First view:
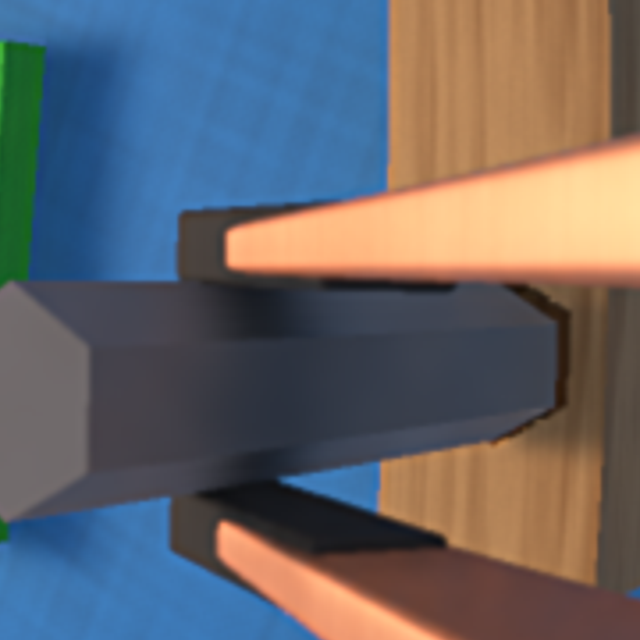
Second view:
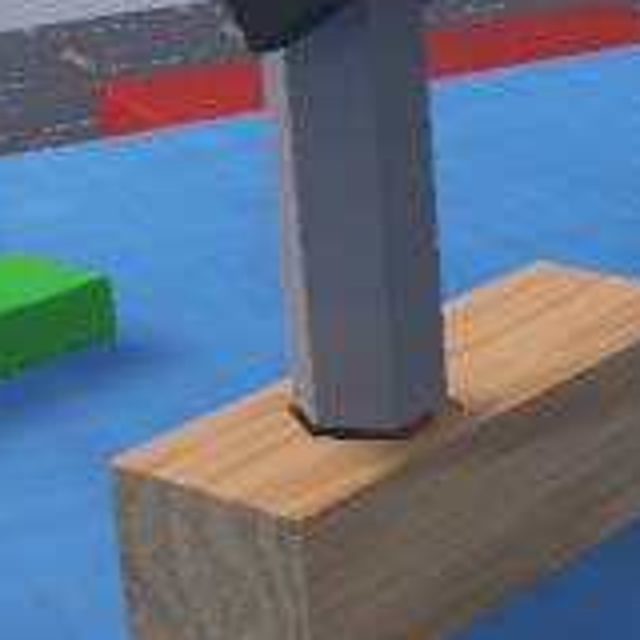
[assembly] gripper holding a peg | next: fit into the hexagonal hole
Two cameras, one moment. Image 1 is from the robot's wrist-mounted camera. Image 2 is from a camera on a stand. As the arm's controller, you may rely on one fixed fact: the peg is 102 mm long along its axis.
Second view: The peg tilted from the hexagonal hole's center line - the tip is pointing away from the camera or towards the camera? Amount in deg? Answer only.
0°
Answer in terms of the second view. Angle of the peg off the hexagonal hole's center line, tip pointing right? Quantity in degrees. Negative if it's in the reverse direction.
0
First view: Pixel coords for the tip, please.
(493, 361)
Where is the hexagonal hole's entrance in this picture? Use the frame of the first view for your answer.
(498, 355)
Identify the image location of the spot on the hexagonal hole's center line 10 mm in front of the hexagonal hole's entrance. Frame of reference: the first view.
(466, 358)
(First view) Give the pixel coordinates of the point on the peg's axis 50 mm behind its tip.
(306, 378)
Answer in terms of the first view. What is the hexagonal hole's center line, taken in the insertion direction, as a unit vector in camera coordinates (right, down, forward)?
[0.70, 0.03, 0.71]
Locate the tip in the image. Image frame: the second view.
(370, 401)
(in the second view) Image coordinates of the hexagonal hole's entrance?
(374, 407)
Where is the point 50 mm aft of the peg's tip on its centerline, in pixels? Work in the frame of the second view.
(344, 71)
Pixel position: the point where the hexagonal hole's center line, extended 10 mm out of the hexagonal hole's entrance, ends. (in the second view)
(370, 345)
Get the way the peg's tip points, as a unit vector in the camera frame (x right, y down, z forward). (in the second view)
[0.03, 0.91, 0.42]
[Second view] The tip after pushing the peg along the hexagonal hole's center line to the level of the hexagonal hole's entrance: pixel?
(370, 409)
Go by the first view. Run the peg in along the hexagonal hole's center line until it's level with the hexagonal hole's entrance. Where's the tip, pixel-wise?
(497, 361)
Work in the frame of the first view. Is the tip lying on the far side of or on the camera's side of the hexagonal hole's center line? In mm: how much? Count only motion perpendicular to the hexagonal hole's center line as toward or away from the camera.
far side, 0.1 mm
